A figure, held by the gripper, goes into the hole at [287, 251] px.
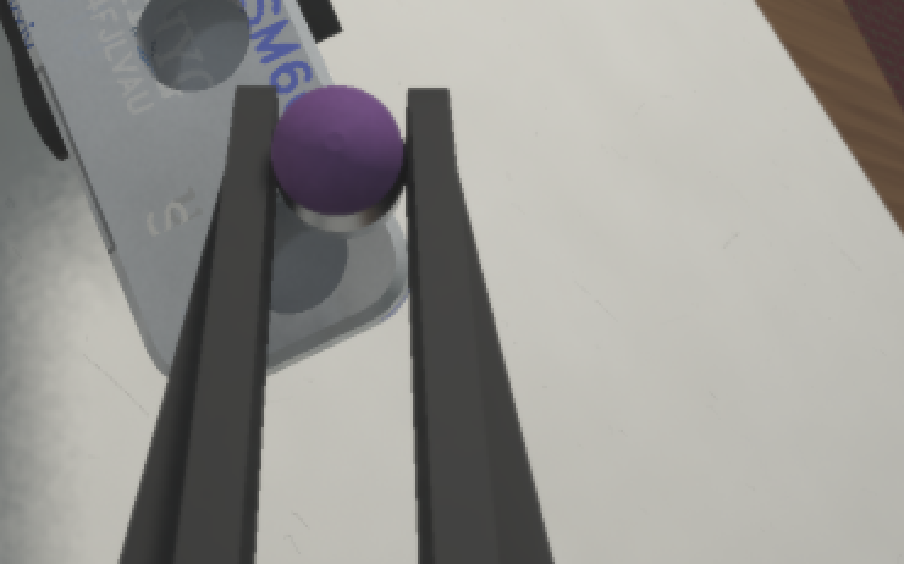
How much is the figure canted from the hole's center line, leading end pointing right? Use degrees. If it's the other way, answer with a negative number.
-4

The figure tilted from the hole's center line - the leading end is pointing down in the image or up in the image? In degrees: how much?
Up, 2 degrees

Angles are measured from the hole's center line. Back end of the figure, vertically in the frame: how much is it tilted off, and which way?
2°, down

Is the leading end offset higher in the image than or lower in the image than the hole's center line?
Higher

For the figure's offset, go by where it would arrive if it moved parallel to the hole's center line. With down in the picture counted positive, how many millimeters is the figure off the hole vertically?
-7 mm
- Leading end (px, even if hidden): (344, 178)
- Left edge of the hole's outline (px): (227, 252)
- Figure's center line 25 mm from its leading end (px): (336, 147)
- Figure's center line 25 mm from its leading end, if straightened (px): (317, 138)
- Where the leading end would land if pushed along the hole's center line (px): (348, 185)
